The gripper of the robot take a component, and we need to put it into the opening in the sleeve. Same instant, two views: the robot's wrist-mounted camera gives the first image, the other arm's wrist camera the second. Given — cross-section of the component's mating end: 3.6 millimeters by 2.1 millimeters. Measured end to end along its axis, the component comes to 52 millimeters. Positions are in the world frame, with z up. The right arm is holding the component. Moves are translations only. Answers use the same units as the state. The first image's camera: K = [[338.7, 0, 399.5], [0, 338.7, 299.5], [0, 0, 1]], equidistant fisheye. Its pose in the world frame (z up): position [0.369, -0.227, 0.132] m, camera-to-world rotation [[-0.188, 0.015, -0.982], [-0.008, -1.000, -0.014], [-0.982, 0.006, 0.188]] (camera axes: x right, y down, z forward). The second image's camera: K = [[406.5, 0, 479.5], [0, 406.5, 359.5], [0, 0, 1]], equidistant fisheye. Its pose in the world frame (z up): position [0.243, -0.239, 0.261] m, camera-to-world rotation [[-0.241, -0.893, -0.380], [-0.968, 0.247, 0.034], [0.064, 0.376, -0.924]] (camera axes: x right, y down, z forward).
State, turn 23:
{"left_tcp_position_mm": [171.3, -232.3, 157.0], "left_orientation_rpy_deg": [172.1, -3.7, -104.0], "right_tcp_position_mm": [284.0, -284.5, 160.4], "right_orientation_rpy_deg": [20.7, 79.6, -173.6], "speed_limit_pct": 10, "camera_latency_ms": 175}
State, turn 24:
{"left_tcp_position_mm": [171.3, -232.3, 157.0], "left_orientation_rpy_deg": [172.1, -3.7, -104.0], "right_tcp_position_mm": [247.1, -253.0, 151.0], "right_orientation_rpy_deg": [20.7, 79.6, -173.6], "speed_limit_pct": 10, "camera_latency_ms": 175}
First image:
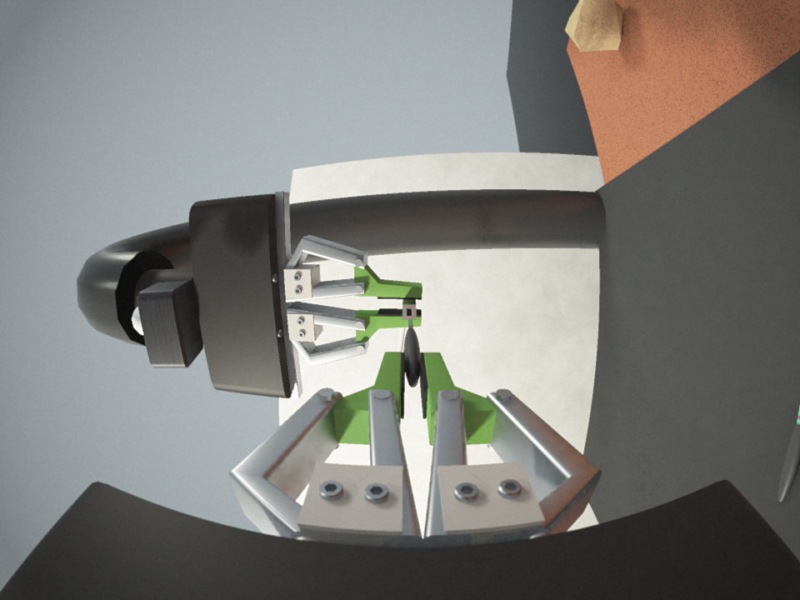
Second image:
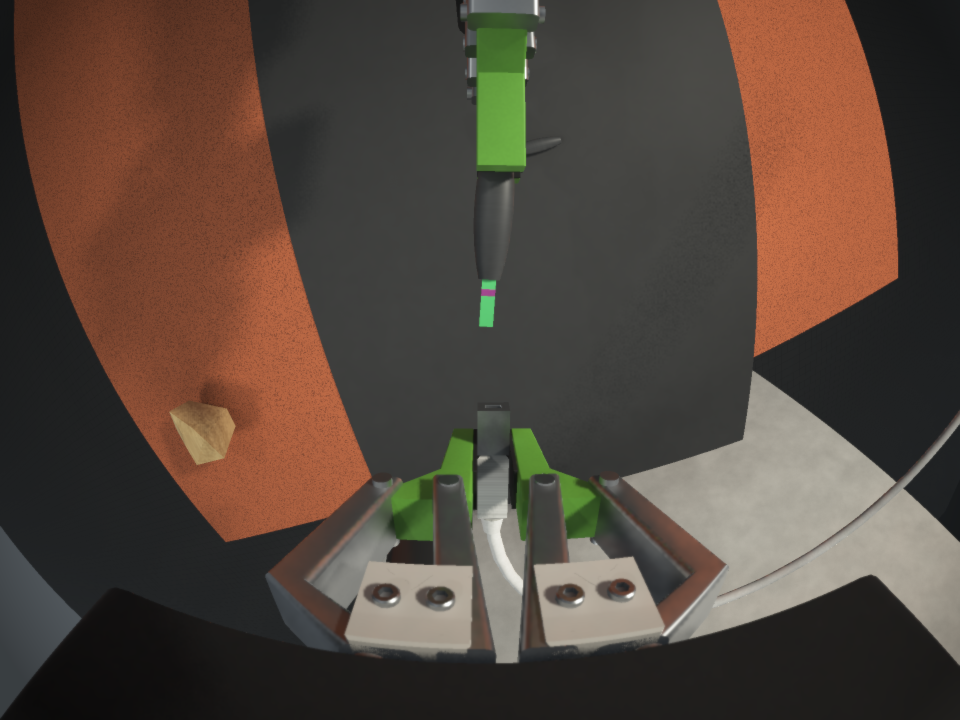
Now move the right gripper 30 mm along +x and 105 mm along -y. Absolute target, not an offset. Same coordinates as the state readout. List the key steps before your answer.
Now at [247.1, -253.0, 151.0]
Move by [30.0, -105.0, 0.0]
x: 247.1 + 30.0 = 277.1
y: -253.0 - 105.0 = -358.0
z: 151.0 + 0.0 = 151.0
Answer: [277.1, -358.0, 151.0]

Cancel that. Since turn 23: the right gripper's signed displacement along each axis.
[-36.9, 31.5, -9.4]

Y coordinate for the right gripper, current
-253.0 mm
